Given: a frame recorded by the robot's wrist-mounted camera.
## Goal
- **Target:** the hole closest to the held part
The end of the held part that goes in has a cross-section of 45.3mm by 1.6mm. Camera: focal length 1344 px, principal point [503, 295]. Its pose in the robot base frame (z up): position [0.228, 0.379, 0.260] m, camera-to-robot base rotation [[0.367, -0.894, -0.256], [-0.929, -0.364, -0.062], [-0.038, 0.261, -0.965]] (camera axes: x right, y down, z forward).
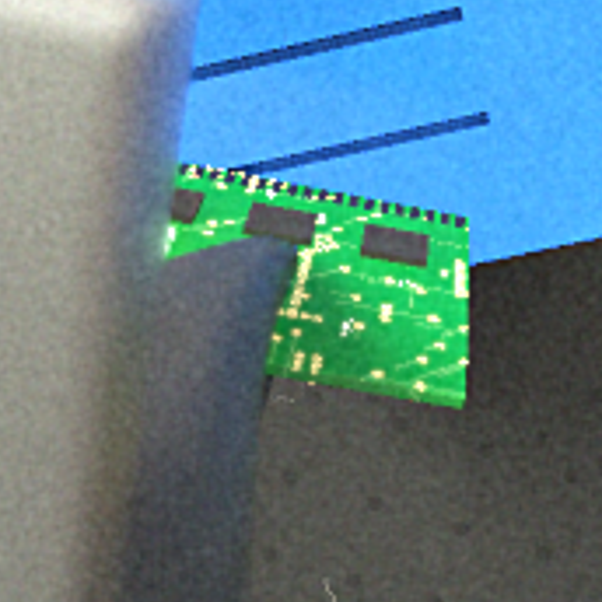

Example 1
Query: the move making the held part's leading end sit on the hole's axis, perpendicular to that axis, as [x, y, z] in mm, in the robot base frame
[-2.3, -3.8, -1.1]
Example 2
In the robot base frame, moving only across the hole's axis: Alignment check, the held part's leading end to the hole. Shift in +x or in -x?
-x
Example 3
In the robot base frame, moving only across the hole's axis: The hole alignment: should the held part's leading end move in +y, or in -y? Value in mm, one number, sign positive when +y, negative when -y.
-3.8
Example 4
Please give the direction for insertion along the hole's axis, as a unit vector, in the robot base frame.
[0.22, 0.15, -0.96]
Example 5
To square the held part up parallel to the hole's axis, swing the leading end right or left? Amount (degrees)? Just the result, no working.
Left, 1°
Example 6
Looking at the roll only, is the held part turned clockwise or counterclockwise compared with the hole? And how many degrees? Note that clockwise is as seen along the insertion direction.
Clockwise, 25°
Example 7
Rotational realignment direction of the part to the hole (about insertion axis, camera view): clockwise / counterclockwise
counterclockwise
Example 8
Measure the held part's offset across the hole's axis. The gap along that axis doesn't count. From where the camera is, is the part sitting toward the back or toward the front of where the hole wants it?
front
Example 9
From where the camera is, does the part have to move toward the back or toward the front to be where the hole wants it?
back
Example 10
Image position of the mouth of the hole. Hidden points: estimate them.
[334, 151]
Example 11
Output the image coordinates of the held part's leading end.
[298, 189]
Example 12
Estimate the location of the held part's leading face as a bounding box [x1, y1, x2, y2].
[125, 150, 467, 226]
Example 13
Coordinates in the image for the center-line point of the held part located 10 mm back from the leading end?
[288, 221]
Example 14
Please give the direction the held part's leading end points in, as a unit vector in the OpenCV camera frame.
[-0.01, -0.47, 0.88]
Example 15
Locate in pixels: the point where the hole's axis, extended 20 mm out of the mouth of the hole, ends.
[321, 213]
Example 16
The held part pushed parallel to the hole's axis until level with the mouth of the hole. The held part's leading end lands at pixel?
[314, 128]
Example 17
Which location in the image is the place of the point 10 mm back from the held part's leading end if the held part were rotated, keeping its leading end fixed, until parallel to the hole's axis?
[289, 224]
